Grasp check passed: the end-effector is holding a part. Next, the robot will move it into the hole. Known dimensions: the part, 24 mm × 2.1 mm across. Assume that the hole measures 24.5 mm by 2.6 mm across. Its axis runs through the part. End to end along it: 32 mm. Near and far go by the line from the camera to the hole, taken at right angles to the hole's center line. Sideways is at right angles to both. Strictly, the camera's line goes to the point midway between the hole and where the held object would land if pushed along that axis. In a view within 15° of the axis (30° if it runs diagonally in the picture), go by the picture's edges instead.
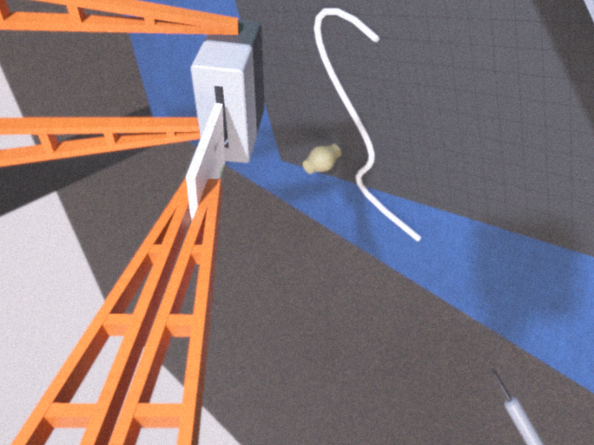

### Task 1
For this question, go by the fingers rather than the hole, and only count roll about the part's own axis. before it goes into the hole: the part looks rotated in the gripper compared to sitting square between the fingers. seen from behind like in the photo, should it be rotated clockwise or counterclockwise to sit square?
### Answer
counterclockwise
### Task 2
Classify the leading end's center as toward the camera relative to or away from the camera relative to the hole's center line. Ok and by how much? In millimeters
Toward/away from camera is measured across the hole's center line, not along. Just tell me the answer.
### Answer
Away, 4 mm
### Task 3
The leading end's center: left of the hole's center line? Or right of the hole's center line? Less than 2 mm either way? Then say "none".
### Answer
none
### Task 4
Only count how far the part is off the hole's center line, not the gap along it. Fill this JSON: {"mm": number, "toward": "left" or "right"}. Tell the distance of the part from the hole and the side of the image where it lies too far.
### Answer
{"mm": 1, "toward": "right"}
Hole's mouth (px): (221, 118)
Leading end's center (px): (220, 133)
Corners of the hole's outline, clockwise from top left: (213, 85), (223, 86), (229, 148), (220, 147)
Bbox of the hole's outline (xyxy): [213, 85, 229, 148]
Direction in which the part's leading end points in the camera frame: [-0.03, -0.67, 0.74]
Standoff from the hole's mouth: 2 mm
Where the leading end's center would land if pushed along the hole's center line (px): (221, 129)
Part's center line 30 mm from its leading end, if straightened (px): (194, 203)
